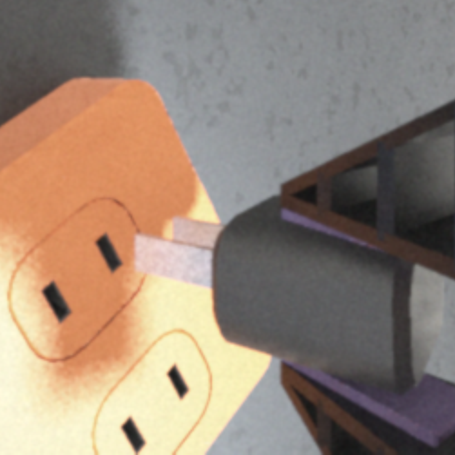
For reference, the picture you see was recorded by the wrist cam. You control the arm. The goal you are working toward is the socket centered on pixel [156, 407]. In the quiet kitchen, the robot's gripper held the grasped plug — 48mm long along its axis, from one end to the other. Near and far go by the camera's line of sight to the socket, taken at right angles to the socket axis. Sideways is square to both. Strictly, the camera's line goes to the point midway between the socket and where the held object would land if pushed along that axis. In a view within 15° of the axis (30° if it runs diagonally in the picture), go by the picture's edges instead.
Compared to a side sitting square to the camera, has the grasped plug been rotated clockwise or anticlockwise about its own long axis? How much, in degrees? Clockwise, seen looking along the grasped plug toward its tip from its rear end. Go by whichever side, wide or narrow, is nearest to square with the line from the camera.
Anticlockwise, 21°

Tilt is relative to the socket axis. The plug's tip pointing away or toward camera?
toward

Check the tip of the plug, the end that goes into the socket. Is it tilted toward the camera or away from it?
Toward the camera

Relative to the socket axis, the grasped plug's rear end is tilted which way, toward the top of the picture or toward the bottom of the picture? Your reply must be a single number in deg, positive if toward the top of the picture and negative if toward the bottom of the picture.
+10

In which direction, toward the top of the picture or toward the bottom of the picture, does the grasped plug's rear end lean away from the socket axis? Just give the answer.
Up

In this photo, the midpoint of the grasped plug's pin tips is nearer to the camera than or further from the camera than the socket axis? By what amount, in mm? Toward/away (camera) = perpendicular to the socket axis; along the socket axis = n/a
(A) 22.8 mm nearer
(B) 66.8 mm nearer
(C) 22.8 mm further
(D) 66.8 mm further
A

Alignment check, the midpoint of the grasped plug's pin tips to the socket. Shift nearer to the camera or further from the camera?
Further

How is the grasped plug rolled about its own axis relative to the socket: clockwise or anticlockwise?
Clockwise

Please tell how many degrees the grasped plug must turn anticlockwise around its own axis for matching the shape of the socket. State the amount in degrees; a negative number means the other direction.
+29

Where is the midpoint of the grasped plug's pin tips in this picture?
(155, 241)

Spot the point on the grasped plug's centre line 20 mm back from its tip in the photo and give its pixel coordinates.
(253, 262)

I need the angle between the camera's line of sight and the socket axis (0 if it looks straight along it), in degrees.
46°

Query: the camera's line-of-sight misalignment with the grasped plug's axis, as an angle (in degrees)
58°

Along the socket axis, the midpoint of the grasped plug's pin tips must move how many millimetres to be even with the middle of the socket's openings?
5.4 mm

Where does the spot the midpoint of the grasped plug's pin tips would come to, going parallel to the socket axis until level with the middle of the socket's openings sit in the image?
(139, 235)

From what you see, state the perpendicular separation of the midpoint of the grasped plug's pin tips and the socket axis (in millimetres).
34.1 mm
